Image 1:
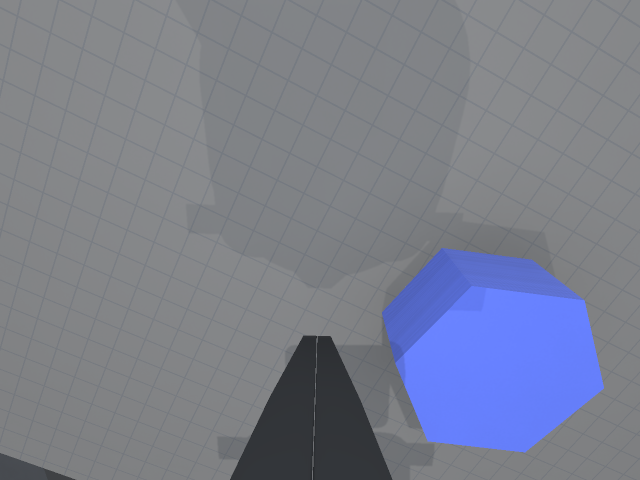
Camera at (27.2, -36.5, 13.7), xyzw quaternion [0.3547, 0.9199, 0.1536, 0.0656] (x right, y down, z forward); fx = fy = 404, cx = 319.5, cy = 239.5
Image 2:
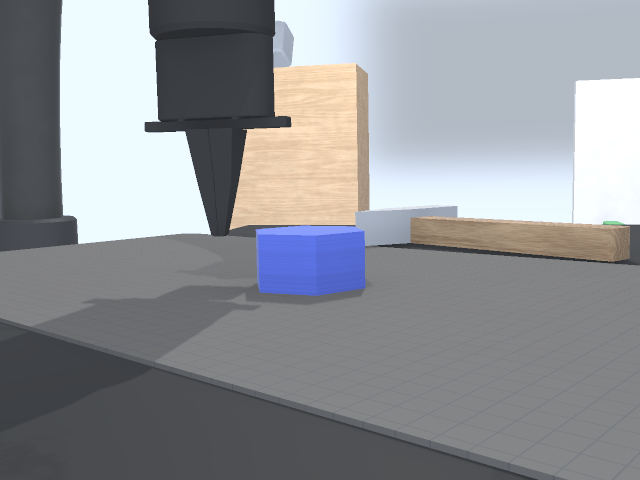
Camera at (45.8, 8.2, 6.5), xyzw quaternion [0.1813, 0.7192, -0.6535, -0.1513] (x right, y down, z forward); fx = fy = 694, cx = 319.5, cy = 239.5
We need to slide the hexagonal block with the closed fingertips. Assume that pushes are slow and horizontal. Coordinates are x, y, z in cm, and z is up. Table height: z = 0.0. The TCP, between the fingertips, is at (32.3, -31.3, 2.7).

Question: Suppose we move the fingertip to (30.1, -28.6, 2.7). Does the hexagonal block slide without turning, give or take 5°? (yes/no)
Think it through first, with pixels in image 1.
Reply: The push goes from (316, 342) to (423, 356).
In image 1, it goes mostly right.
The center of mass is at (482, 346). Projected to the push's height, it's at (494, 366).
The push's line passes through the center of mass.
Pushing right, through the center of mass, slides it with almost no turn.
Answer: yes
